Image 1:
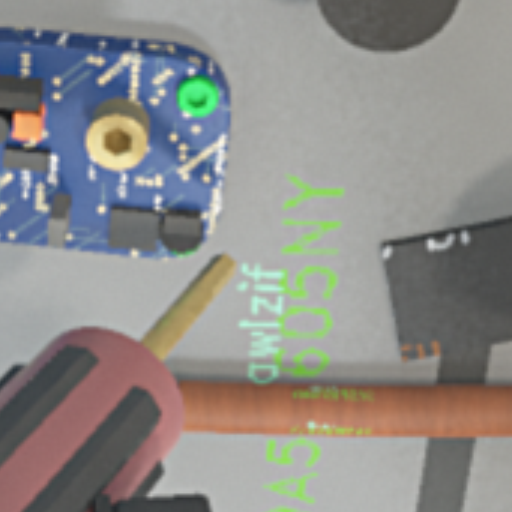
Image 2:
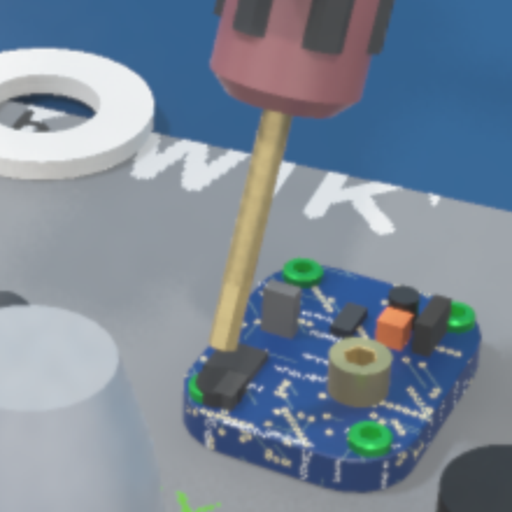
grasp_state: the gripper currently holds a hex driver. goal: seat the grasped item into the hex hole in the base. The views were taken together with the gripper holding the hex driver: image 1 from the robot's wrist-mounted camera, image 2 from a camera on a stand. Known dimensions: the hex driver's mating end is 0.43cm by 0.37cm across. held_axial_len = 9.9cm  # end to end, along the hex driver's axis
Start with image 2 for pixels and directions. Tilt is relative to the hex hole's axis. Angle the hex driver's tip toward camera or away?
away

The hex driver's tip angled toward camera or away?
toward

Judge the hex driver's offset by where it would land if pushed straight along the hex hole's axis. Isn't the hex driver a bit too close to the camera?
Yes

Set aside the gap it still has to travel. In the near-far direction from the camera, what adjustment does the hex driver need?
Move it farther from the camera.

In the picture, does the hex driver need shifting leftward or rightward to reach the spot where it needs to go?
It needs shifting rightward.

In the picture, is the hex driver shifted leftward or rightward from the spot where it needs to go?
It's shifted leftward.

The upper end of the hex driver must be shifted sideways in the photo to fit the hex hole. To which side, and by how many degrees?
Left, 9°
